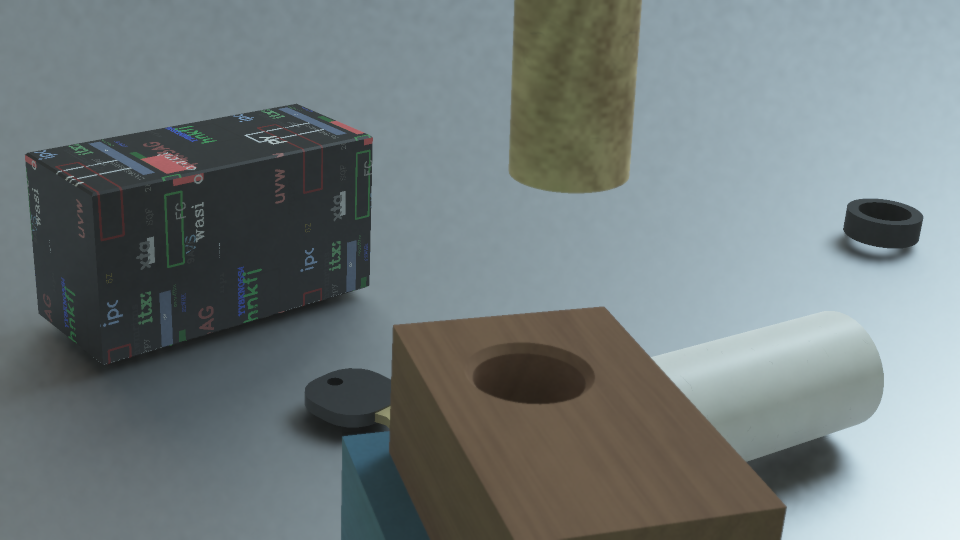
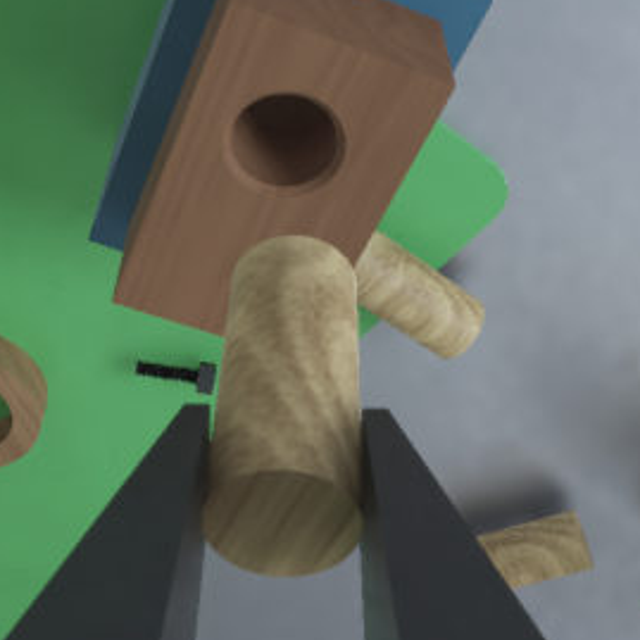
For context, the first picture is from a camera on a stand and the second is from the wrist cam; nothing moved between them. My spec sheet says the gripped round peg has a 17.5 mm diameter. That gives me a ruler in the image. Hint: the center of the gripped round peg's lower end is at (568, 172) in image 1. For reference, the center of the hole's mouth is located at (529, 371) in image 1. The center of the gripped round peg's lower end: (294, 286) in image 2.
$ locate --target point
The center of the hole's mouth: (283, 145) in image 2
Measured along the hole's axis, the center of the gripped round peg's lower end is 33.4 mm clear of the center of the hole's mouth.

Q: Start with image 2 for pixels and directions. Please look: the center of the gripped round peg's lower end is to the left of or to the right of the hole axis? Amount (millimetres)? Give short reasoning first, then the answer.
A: Leading end at (294, 286), hole at (283, 145)
Gap along the axis ≈ 33.4 mm
Pushed straight in, it lands at (296, 161)
Its miss has a component of 12.4 px to the right
Scale that way ≈ 6.07 px/mm
Offset = 12.4 / 6.07 = 2.0 mm
Answer: 2.0 mm right
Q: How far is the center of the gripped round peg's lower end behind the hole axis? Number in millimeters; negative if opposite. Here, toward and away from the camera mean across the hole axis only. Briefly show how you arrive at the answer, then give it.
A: Image 2: leading end at (294, 286), hole at (283, 145)
Image 1: leading end at (568, 172), hole at (529, 371)
Let g be the gap along the axis, d the offset away from image 2's camera, and s the offset to the right in image 2
s ≈ 2.0 mm
In image 2 it looks 19.6 mm out along the axis: 0.51 g + 0.86 d - 0.01 s = 19.6
In image 1 it looks 29.2 mm out along the axis: 0.89 g - 0.34 d + 0.31 s = 29.2
Solving: g = 33.3 mm, d = 3.1 mm
Answer: 3.1
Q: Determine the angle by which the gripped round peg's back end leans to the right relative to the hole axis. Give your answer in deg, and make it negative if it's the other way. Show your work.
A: Leading end at (294, 286)
30 mm back along its center line: (286, 442)
If it were straight, that would be at (292, 445)
The difference has a component of 6.0 px to the left
At about 8.51 px/mm, that's 6.0 / 8.51 = 0.7 mm
Its back end leans asin(0.7 / 30) = 1° that way, so its leading end points to the right
Answer: -1
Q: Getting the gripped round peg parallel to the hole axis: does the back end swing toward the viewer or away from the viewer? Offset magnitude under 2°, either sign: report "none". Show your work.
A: Leading end at (294, 286)
30 mm back along its center line: (286, 442)
If it were straight, that would be at (292, 445)
The difference has a component of 3.3 px toward the viewer
At about 5.9 px/mm, that's 3.3 / 5.9 = 0.6 mm
Its back end leans asin(0.6 / 30) = 1° that way, so its leading end points away from the viewer
Answer: none
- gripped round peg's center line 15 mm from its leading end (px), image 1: (574, 71)
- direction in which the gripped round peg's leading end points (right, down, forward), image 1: [-0.02, 0.92, 0.40]
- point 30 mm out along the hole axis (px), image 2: (280, 255)
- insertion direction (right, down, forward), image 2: [0.02, -0.60, 0.80]
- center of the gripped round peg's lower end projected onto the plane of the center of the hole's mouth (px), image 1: (551, 375)
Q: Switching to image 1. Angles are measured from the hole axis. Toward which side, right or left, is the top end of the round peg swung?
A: left
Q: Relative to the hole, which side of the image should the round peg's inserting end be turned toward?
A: Left
